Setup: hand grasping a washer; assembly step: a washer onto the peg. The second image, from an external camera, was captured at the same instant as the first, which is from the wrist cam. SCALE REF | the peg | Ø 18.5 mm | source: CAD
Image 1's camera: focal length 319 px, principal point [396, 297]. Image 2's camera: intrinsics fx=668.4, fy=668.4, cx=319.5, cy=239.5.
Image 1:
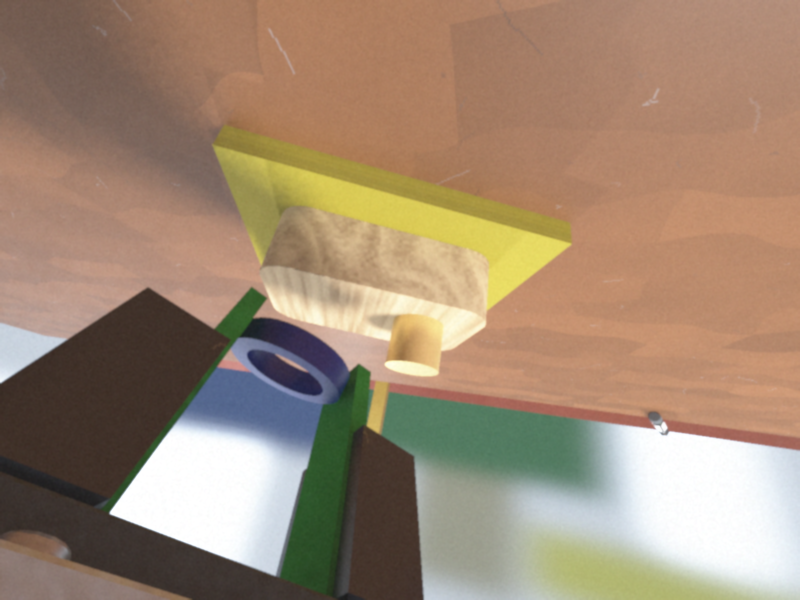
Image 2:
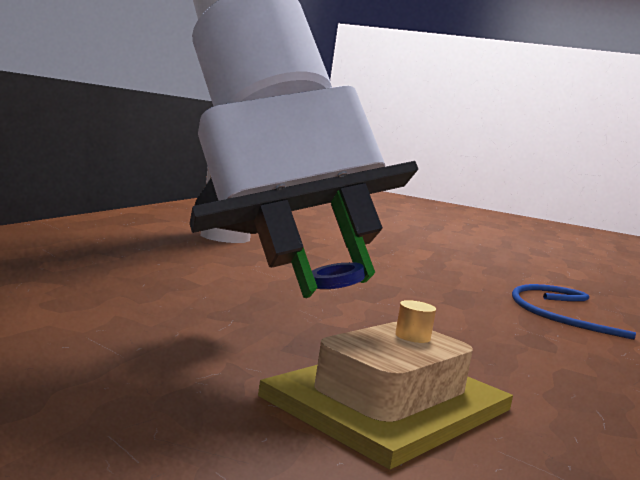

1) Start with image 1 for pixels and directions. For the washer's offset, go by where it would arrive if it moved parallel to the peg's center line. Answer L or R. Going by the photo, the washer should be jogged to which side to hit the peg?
R
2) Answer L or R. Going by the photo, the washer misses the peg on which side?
L
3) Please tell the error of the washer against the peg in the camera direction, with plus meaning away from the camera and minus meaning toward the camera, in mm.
-30 mm
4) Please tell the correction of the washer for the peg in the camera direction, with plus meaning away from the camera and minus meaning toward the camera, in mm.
+30 mm
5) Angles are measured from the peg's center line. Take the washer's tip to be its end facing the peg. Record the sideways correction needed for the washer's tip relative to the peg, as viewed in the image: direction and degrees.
Left, 11.7°
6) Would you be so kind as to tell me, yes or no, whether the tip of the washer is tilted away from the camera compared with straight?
Yes
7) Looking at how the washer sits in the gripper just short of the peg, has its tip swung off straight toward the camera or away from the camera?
Its tip has swung 12.9° away from the camera.
